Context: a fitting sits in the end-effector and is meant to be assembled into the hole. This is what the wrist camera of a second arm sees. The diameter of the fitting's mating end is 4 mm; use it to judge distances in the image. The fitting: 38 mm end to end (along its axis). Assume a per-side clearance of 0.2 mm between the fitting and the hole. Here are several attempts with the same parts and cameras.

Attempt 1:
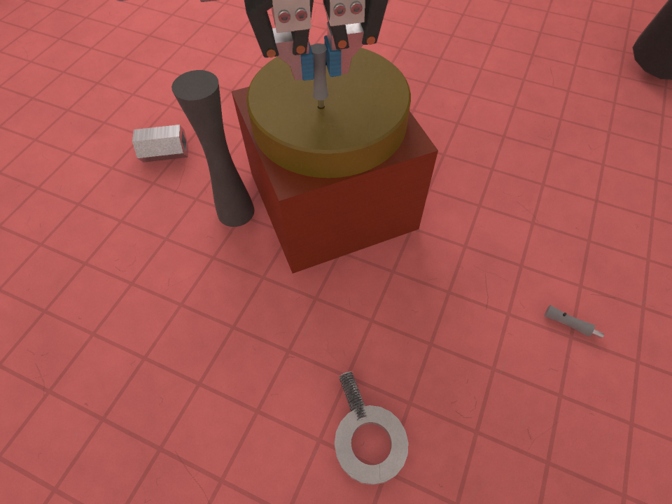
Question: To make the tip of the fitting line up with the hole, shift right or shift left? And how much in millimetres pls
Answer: 0 mm
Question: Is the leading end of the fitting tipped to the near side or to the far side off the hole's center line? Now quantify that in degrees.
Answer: 0 degrees
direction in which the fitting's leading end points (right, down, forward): [0.01, 0.53, 0.85]

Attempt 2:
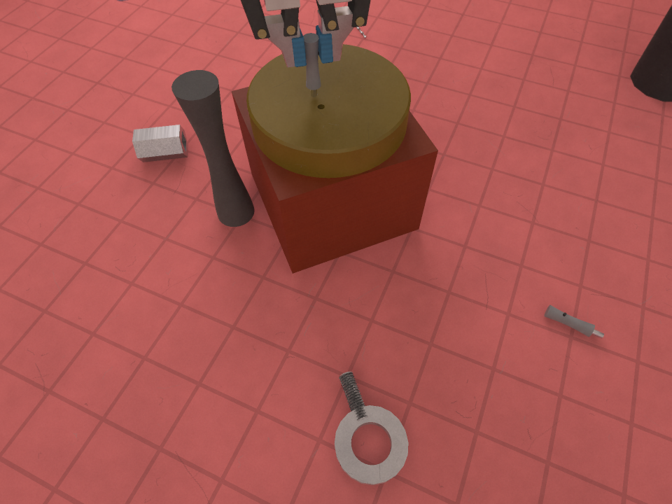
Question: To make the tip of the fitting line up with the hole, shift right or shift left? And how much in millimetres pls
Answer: right, 4 mm
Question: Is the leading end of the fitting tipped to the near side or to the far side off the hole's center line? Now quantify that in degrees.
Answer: 0 degrees
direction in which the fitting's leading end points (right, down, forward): [0.01, 0.53, 0.85]

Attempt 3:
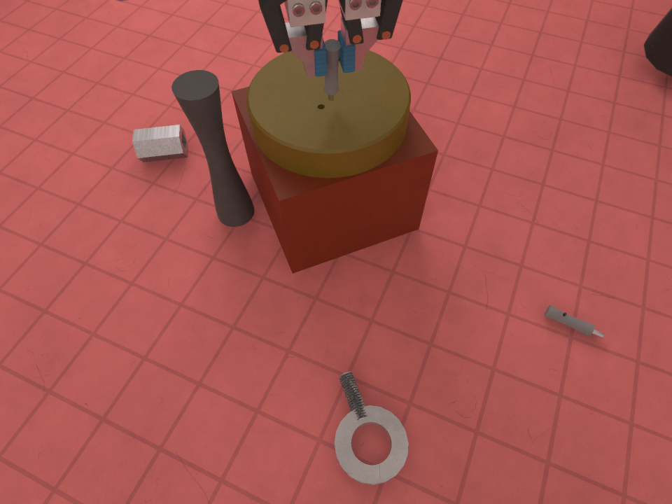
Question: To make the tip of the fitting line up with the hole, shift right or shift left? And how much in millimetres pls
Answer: left, 6 mm
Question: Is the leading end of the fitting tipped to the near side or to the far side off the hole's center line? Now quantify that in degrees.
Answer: far side, 7 degrees
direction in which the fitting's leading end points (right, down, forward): [-0.03, 0.43, 0.90]

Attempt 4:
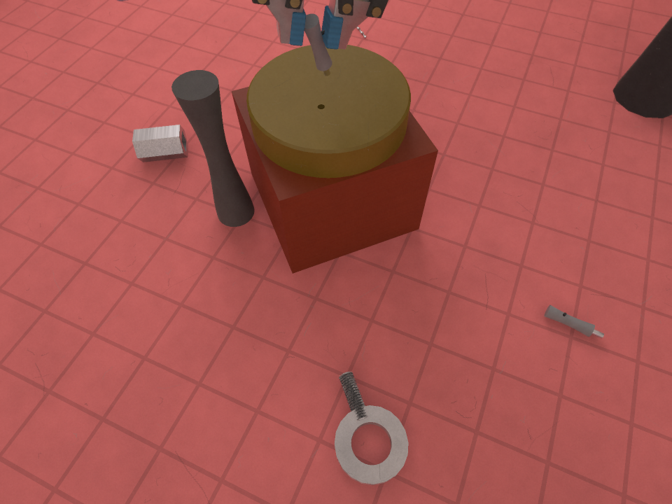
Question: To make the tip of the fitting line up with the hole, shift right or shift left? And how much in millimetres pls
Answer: left, 4 mm
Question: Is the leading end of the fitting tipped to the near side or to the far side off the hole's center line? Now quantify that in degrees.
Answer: far side, 13 degrees
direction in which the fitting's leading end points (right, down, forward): [0.20, 0.31, 0.93]

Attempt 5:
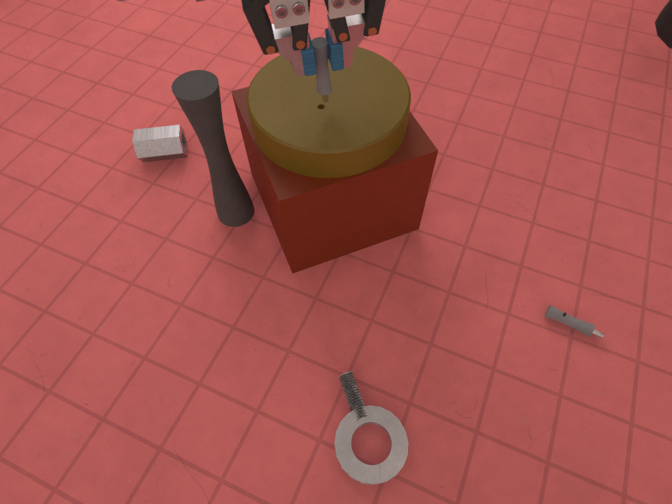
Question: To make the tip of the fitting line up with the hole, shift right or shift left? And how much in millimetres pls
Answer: left, 3 mm
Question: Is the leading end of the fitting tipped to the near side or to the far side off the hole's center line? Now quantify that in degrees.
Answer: far side, 1 degree
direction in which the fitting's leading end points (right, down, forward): [0.06, 0.51, 0.86]

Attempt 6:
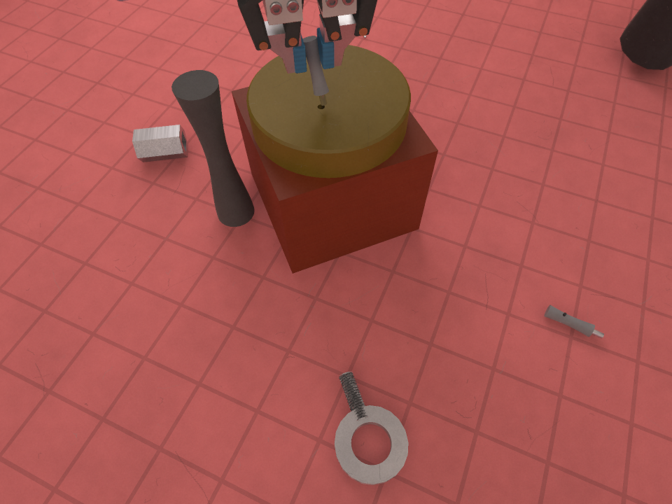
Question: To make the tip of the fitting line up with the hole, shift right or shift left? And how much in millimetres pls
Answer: left, 2 mm
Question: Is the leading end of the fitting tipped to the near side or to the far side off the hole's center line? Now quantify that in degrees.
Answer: near side, 16 degrees
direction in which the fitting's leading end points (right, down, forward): [0.20, 0.72, 0.67]

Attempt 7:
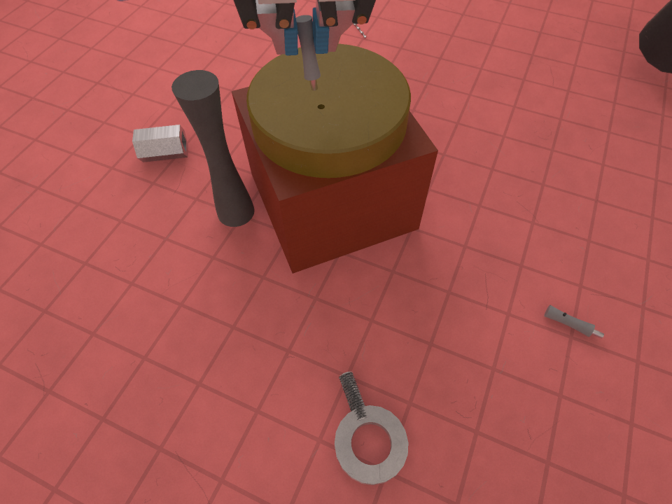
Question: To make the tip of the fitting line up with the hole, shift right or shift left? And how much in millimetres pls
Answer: right, 3 mm
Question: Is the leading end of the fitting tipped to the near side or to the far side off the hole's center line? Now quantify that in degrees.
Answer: near side, 11 degrees
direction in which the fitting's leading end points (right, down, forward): [0.11, 0.67, 0.74]

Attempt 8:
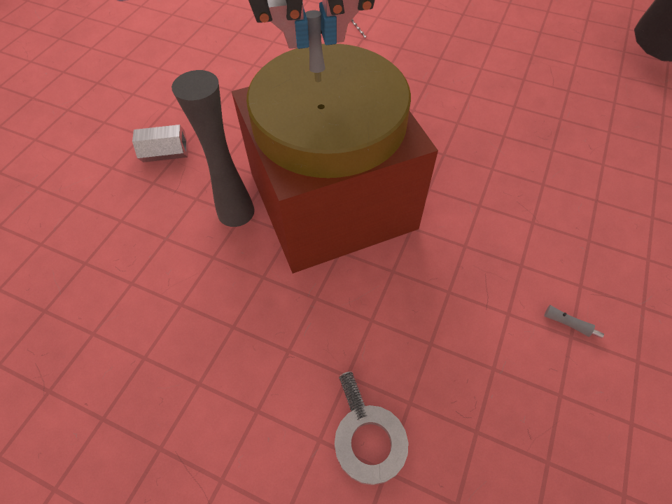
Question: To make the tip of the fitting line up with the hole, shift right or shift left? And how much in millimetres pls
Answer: right, 1 mm
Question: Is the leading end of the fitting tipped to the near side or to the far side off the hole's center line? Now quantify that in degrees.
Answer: near side, 7 degrees
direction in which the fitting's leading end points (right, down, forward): [0.05, 0.62, 0.78]
